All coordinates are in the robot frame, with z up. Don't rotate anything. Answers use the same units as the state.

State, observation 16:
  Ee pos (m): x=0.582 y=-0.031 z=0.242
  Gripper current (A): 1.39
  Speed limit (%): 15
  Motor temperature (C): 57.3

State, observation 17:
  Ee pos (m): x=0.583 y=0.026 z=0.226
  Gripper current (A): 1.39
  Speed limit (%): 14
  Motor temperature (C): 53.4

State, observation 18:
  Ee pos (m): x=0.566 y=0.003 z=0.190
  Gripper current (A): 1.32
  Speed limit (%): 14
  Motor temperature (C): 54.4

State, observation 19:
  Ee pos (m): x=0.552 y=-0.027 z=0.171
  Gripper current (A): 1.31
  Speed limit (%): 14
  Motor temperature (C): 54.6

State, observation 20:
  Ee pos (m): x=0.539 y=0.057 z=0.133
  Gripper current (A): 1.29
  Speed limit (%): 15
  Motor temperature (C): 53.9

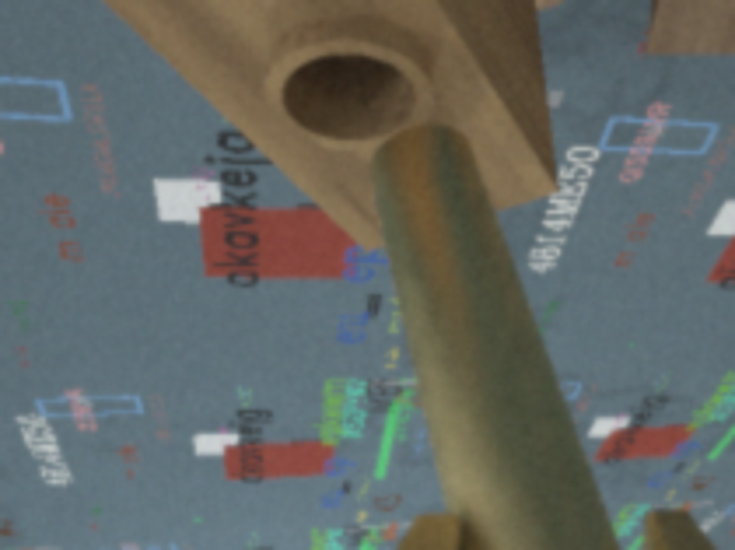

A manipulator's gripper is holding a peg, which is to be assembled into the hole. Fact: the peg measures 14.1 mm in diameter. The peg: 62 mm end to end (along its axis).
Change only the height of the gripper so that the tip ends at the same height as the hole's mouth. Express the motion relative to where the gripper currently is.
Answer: x=0.000 y=0.000 z=-0.006
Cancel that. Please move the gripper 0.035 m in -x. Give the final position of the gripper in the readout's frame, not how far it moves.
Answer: x=0.504 y=0.057 z=0.133
